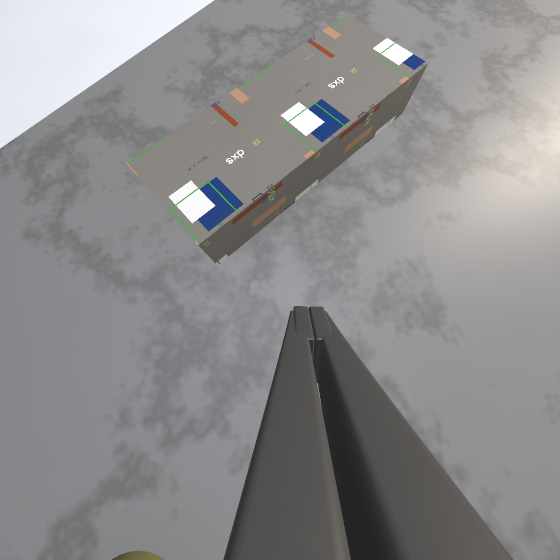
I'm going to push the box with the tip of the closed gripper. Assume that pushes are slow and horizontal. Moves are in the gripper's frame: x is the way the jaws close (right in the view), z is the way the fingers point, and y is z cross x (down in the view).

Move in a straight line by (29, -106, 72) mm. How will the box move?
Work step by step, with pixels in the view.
The push goes from (307, 324) to (352, 113).
In the view, it goes mostly up.
The center of mass is at (285, 134).
The push's line passes right of the center of mass.
Pushing up, right of the center of mass, turns it counterclockwise.
Answer: It slides, and turns counterclockwise by about 15° (seen from above).

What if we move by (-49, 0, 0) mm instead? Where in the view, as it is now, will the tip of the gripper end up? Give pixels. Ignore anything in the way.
(203, 322)

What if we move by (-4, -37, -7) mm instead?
(304, 248)

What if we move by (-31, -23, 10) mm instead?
(242, 271)

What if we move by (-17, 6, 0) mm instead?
(270, 335)
